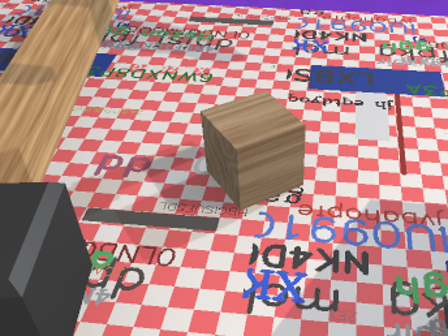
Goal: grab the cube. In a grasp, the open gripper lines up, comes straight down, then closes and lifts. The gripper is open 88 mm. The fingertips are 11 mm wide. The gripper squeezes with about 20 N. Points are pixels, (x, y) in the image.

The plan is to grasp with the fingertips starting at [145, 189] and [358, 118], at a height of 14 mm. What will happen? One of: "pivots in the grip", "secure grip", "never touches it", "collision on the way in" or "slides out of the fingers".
secure grip
